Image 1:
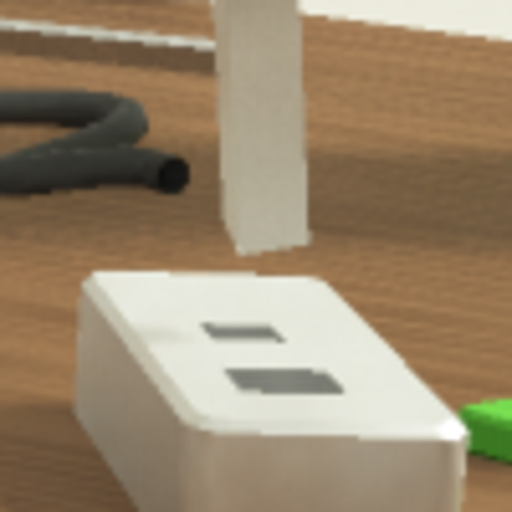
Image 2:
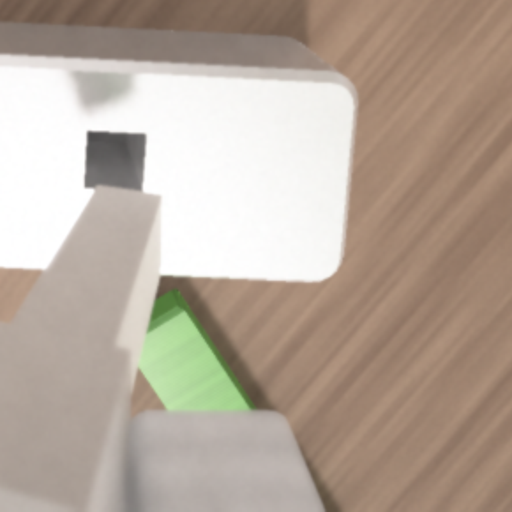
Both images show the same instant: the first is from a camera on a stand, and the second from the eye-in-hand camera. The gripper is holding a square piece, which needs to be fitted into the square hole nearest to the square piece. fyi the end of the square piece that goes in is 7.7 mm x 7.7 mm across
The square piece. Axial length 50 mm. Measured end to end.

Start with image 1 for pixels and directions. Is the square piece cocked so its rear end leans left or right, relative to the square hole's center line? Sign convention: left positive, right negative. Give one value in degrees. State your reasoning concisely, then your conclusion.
Tip at (265, 231)
20 mm back along its center line: (259, 71)
If it were straight, that would be at (280, 49)
The difference has a component of 19.7 px left
At about 9.38 px/mm, that's 19.7 / 9.38 = 2.1 mm
Its rear end leans asin(2.1 / 20) = 6° that way, so its tip points right
So: 6
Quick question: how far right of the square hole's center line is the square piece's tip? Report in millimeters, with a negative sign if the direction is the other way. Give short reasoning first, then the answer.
Tip at (265, 231), square hole at (242, 332)
Gap along the axis ≈ 11.3 mm
Pushed straight in, it lands at (257, 333)
Its miss has a component of 15.5 px right
Scale that way ≈ 9.17 px/mm
Offset = 15.5 / 9.17 = 1.7 mm
So: 1.7
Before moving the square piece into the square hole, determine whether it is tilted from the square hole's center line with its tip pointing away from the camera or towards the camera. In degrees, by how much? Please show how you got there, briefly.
If it were straight, the square piece would be seen about 79° from end-on
It's seen about 58° from end-on
Its rear end leans 79 - 58 = 21° towards the camera, so its tip points away from the camera
So: away, 21°
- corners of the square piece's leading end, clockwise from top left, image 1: (223, 220), (291, 208), (308, 244), (239, 255)
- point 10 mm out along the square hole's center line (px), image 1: (249, 242)
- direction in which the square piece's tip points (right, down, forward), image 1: [0.10, 0.80, 0.59]
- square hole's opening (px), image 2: (115, 161)
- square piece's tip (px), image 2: (129, 224)
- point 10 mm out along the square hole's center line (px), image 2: (128, 203)
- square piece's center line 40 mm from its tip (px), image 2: (28, 470)
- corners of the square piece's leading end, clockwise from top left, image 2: (96, 185), (162, 194), (162, 265), (95, 253)
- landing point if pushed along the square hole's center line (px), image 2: (114, 173)
